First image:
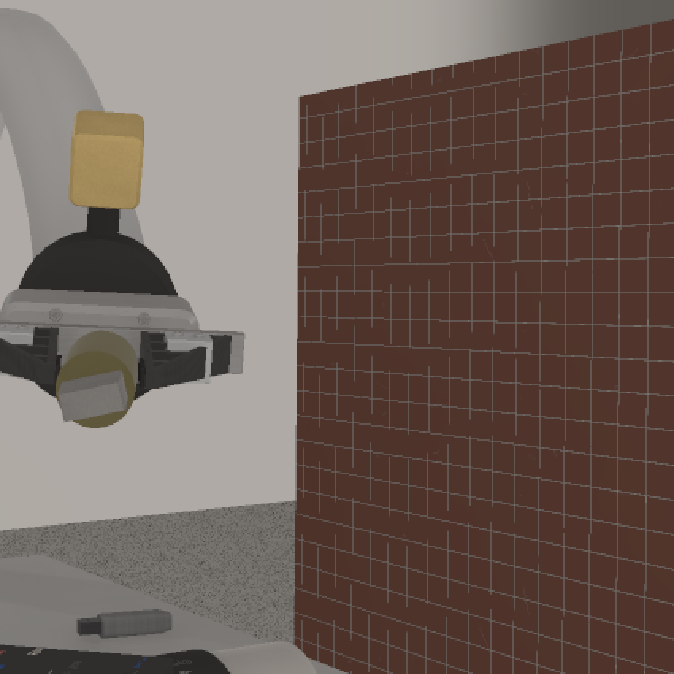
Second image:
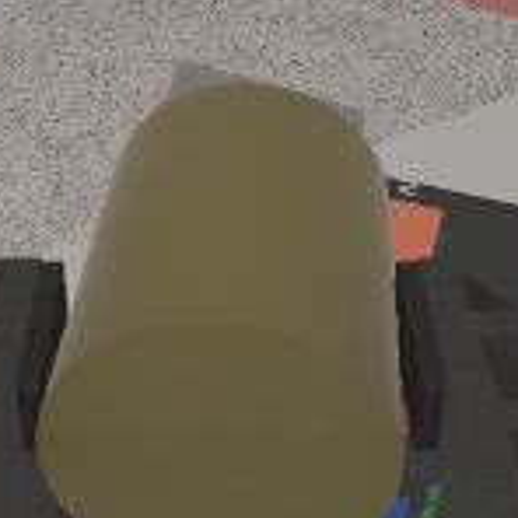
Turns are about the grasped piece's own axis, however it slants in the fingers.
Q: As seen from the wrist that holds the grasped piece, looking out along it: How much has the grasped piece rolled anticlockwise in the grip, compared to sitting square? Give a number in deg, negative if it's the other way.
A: -15
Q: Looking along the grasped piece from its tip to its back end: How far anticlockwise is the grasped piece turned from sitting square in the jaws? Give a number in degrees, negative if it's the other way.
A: 15
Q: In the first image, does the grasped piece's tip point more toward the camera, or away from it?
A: Toward
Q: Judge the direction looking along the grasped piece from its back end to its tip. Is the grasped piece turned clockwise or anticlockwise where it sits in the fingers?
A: Clockwise
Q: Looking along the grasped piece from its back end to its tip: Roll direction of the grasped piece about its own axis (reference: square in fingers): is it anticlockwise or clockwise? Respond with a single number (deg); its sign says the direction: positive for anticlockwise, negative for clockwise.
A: -15
